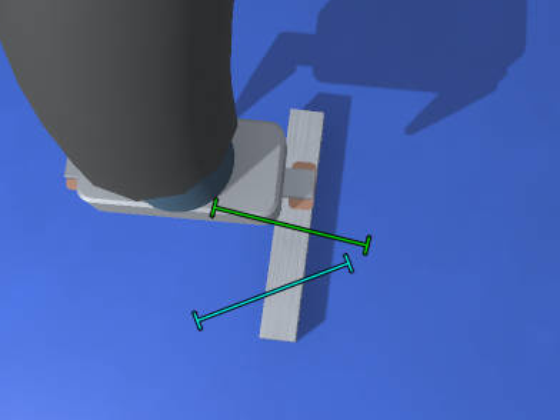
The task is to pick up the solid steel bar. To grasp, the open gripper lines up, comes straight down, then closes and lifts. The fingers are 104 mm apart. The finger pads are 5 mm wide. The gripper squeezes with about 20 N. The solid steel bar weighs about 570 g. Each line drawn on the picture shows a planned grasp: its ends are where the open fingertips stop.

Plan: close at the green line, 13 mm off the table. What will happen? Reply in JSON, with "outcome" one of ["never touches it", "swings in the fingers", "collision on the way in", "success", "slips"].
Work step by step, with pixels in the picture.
Open fingertips: [214, 207] and [367, 245]
Way in: clear.
The fingers overlap it by 8 mm from their tips.
Width at the pads: 22 mm
Once gripped, the pads press on it about 5° from head-on.
Weight: about 570 g
Center of mass: [293, 223], 3 mm horizontally from the middle of where it's gripped
The pads can hold that.
Answer: {"outcome": "success"}
